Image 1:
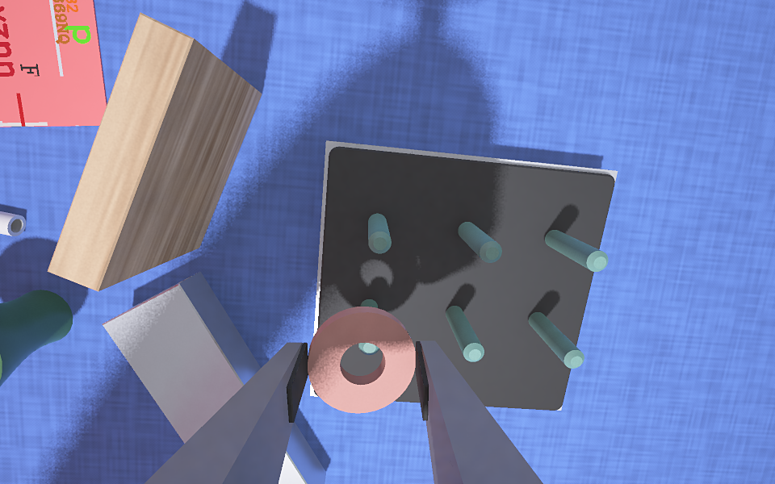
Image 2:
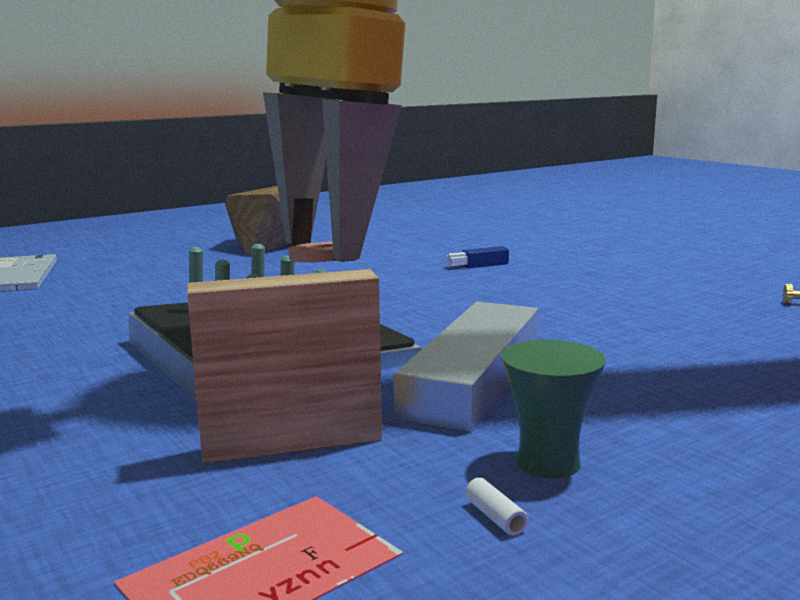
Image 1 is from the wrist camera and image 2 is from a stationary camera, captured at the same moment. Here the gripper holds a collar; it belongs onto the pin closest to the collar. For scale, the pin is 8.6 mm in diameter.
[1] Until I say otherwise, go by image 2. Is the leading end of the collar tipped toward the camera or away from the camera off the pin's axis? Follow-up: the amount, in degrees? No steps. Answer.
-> Toward, 3 degrees
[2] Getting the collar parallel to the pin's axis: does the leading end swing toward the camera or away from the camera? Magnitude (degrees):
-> Away, 3 degrees
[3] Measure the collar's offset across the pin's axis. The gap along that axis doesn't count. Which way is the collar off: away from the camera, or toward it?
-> toward
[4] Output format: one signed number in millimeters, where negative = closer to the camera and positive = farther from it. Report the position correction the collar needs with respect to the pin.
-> 3
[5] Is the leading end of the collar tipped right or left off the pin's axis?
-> Right
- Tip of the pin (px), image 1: x=369, y=347
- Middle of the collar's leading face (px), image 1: x=361, y=355
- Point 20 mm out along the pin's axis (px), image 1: x=369, y=376
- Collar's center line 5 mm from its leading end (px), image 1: x=362, y=362
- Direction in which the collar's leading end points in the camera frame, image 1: [-0.16, -0.18, 0.97]
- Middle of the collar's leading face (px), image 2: x=323, y=257
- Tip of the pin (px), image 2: x=321, y=270
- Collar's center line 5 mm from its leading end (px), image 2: x=322, y=248
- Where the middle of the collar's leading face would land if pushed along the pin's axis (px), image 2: x=322, y=271
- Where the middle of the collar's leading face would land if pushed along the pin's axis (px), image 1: x=361, y=344
